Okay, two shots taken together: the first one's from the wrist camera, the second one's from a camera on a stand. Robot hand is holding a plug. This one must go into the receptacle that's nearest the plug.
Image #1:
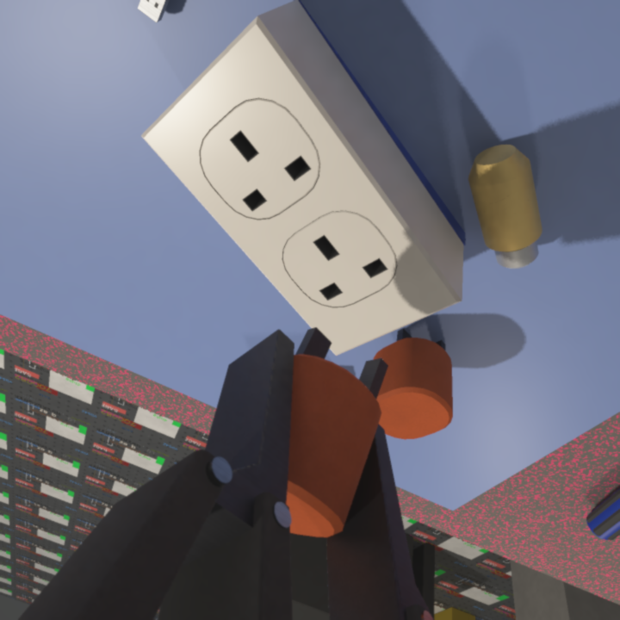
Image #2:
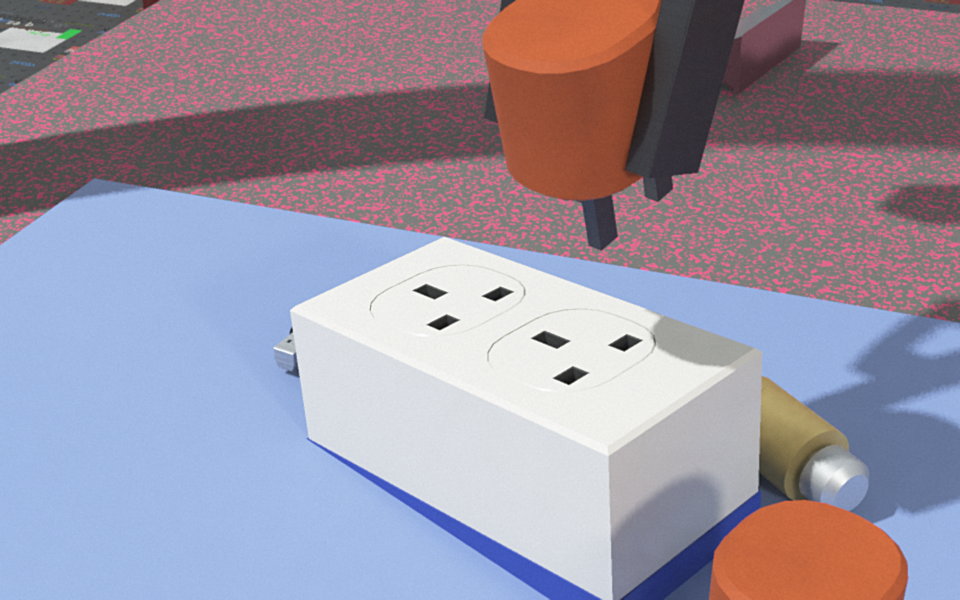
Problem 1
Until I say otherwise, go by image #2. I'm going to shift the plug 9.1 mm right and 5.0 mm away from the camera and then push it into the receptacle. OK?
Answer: No. That move goes the wrong way. Tilt the plug's tail end 6° right and 14° away from the camera, pivoting on its leading end. Move the plug 9.1 mm left and 5.0 mm away from the camera. Then slide it straight in.
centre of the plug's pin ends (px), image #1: (334, 349)
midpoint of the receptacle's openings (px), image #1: (338, 262)
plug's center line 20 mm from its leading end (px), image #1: (312, 399)
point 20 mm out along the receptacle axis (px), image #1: (326, 291)
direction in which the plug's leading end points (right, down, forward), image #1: [0.37, -0.72, 0.58]
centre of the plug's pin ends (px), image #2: (601, 206)
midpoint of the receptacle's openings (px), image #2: (571, 347)
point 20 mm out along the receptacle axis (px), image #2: (568, 280)
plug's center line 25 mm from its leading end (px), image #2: (589, 122)
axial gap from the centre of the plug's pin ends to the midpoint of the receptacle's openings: 42.6 mm
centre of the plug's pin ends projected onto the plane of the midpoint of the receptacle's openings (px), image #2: (606, 356)
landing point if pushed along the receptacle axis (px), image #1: (357, 278)
